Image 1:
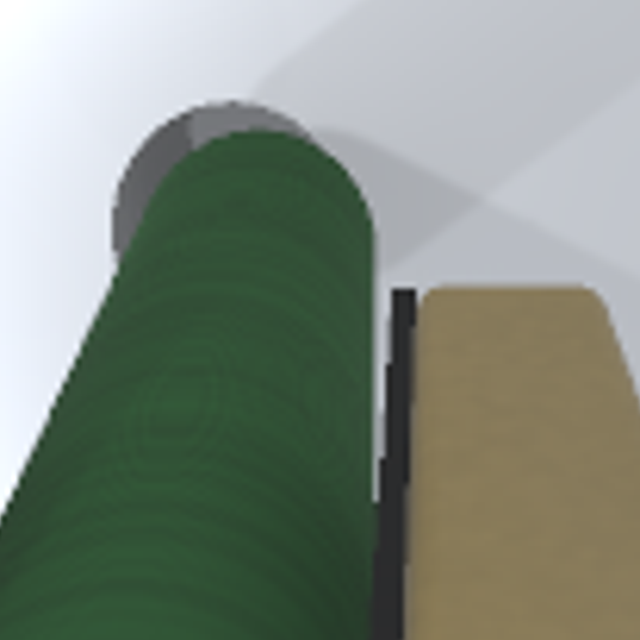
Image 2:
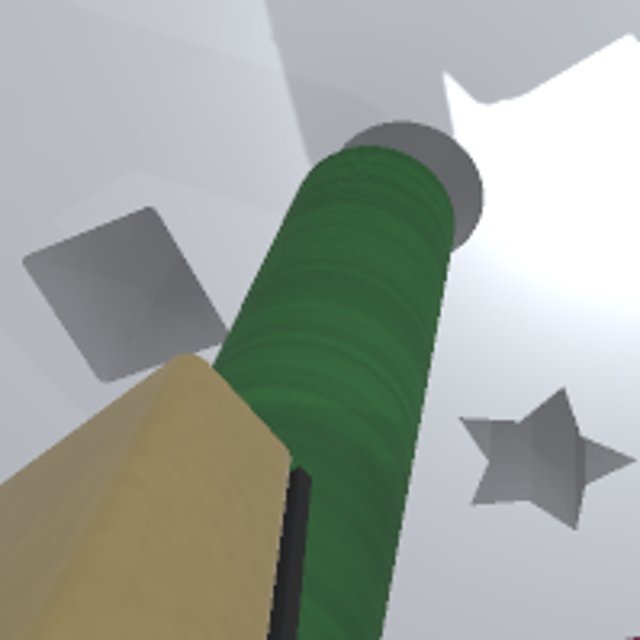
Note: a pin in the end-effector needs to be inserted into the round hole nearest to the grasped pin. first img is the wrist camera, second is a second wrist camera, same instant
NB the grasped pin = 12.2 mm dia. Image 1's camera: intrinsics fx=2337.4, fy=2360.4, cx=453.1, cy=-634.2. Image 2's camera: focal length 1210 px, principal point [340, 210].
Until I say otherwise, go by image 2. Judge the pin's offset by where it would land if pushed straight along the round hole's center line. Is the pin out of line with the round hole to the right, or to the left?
left
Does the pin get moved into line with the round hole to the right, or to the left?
right
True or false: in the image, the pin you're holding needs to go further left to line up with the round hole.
False
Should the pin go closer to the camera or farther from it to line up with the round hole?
Farther
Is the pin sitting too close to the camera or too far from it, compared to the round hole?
Too close
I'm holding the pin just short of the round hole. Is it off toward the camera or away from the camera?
It's off toward the camera.
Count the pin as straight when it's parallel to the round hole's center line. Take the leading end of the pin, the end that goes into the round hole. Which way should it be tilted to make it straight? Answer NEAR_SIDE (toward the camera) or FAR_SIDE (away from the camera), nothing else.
NEAR_SIDE
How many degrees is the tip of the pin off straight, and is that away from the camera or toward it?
3°, away from the camera
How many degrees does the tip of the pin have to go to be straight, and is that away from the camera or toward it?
3°, toward the camera
